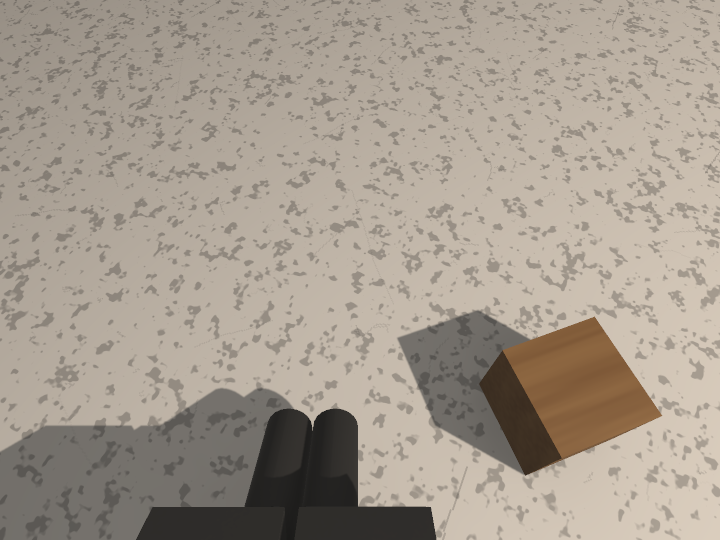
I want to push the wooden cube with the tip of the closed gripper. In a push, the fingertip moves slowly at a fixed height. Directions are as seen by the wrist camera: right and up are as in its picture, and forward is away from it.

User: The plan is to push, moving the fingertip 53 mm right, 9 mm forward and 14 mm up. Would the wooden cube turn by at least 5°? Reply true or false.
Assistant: true
